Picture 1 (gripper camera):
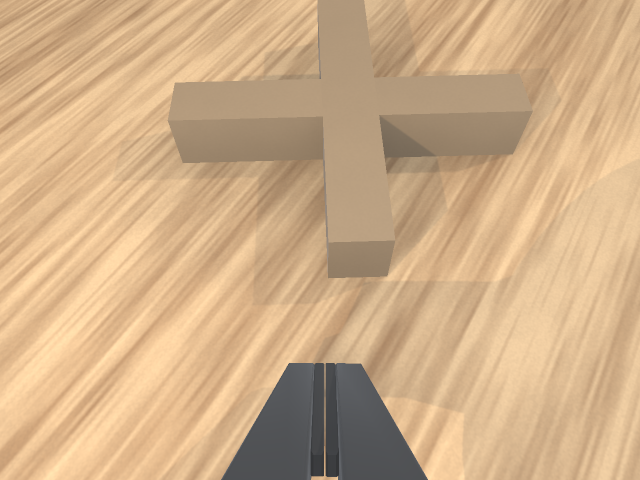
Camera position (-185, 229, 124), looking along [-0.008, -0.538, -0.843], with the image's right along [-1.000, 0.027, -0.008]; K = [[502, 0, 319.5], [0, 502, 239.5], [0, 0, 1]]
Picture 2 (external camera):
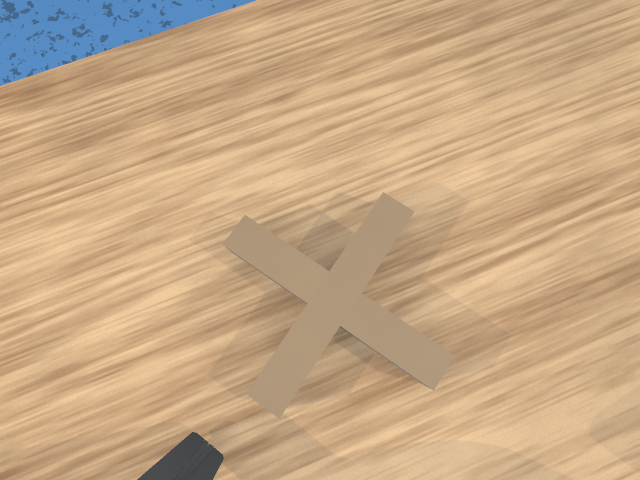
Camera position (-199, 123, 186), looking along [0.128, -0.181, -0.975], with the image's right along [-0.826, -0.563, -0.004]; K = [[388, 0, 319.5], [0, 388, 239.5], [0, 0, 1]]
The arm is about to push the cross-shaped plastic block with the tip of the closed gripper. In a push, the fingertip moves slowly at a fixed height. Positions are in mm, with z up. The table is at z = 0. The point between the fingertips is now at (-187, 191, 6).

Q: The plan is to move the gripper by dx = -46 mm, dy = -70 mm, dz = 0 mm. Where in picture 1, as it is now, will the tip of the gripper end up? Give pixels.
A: (464, 149)

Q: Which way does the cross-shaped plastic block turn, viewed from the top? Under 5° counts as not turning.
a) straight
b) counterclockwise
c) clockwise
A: b

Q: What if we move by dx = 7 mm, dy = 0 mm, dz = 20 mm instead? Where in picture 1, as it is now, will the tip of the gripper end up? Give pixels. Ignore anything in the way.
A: (291, 342)

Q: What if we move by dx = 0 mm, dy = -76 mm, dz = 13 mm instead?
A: (316, 108)
